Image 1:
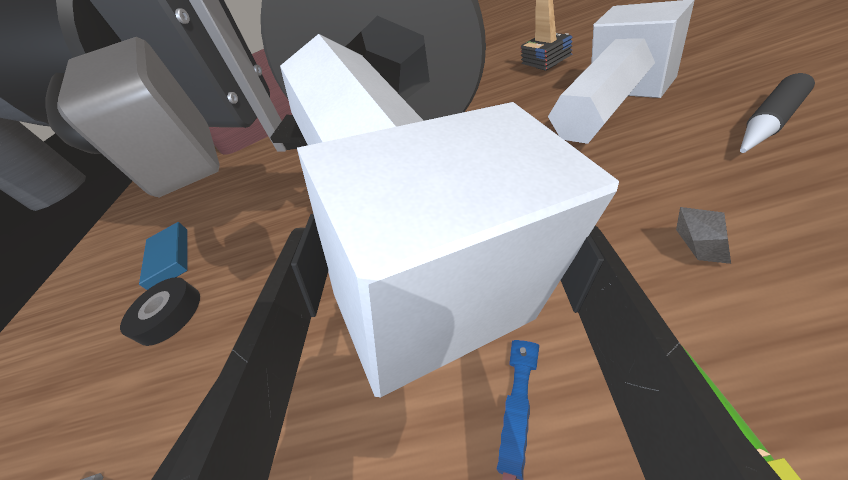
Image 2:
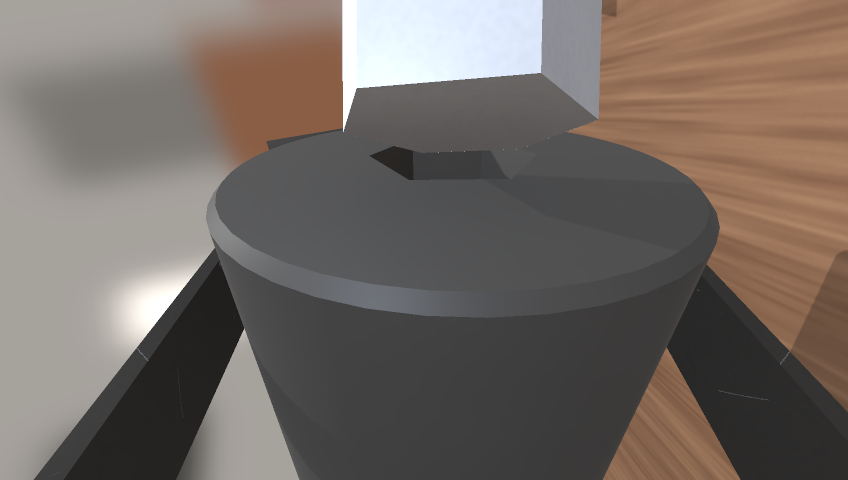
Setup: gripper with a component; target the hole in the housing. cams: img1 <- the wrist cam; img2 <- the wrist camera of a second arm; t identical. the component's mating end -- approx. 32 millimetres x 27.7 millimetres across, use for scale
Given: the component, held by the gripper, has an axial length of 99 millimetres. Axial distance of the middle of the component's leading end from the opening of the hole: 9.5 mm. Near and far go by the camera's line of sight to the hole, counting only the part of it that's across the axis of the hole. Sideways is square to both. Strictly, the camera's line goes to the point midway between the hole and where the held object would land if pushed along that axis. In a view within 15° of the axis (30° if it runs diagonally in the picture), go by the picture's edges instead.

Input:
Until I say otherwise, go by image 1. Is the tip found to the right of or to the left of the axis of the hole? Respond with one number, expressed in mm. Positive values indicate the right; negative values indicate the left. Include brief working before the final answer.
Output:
Tip at [326, 84], hole at [388, 65]
Gap along the axis ≈ 9.5 mm
Pushed straight in, it lands at [330, 70]
Its miss has a component of 55.8 px to the left
Scale that way ≈ 2.85 px/mm
Offset = 55.8 / 2.85 = 19.6 mm
Answer: -19.6
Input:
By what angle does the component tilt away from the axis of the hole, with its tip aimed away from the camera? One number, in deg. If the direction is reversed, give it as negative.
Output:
13
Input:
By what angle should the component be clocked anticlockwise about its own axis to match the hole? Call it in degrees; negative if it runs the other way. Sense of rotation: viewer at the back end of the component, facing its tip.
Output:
13
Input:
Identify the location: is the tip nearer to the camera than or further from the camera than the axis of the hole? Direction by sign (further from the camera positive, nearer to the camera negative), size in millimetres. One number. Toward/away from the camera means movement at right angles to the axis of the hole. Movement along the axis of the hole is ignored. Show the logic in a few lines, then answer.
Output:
Image 1: tip at [326, 84], hole at [388, 65]
Image 2: tip at [460, 127], hole at [453, 154]
Let g be the gap along the axis, d the offset away from image 1's camera, and s the offset to the right in image 1
s ≈ -19.6 mm
In image 1 it looks 9.7 mm out along the axis: 0.45 g + 0.88 d + 0.14 s = 9.7
In image 2 it looks 3.4 mm out along the axis: 0.96 g - 0.1 d + 0.24 s = 3.4
Solving: g = 9.4 mm, d = 9.3 mm
Answer: 9.3
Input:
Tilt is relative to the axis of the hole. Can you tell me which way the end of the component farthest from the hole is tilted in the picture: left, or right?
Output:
Right
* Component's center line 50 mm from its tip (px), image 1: [381, 162]
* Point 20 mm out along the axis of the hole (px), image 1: [385, 95]
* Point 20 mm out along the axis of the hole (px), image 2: [457, 35]
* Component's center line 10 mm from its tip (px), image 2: [461, 45]
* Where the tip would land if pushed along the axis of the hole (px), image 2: [457, 197]
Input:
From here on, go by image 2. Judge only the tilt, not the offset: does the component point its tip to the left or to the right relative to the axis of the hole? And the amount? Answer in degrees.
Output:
Right, 2°
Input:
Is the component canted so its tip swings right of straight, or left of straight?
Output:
Right
